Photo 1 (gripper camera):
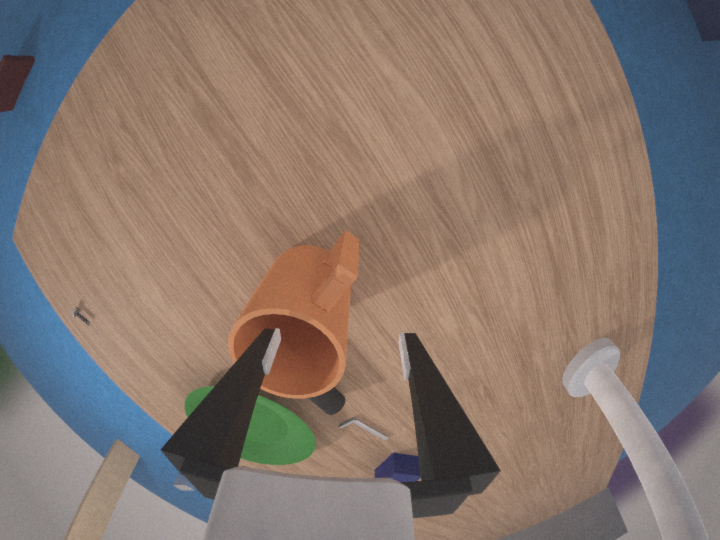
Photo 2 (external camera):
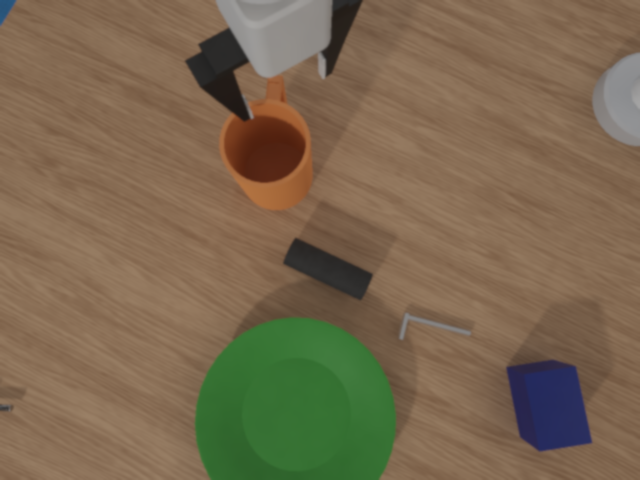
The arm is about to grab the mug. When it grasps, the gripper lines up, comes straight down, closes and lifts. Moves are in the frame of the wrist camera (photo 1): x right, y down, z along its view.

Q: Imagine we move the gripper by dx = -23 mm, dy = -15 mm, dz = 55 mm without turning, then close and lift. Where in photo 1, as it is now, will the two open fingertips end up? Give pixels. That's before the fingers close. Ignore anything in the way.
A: (269, 295) and (355, 298)

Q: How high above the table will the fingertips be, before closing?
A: 42 mm

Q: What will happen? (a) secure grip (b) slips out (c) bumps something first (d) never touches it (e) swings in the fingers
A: c

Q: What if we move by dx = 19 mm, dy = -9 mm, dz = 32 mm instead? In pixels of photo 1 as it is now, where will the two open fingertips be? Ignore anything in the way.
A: (323, 308) and (422, 310)

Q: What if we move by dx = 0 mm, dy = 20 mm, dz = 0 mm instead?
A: (282, 370) and (398, 374)

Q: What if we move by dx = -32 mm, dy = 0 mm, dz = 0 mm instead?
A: (224, 330) and (335, 337)

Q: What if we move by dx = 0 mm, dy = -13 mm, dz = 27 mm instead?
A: (291, 303) and (393, 306)
